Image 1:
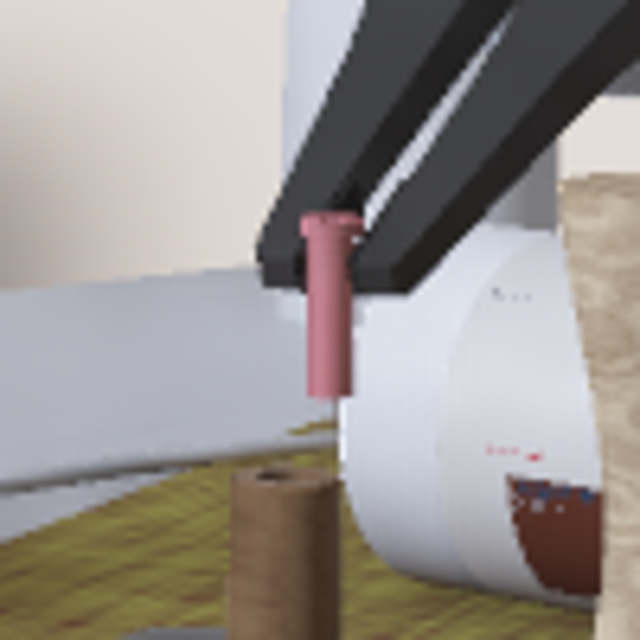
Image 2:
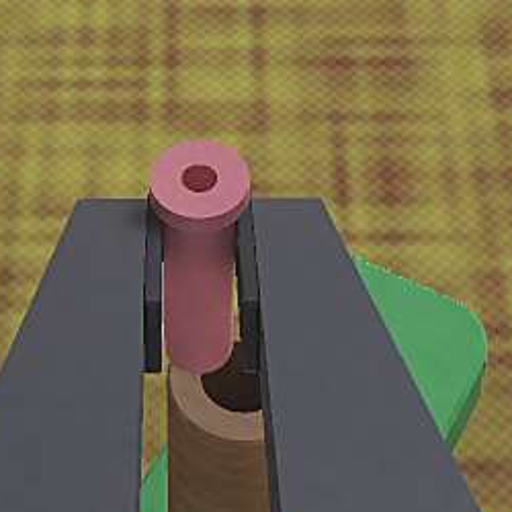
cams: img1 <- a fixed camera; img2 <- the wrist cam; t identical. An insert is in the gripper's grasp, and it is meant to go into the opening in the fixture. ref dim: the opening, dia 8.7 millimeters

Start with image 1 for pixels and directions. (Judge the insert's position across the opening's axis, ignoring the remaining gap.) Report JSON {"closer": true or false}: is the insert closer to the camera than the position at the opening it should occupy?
{"closer": false}

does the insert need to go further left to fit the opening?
yes

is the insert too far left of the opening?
no
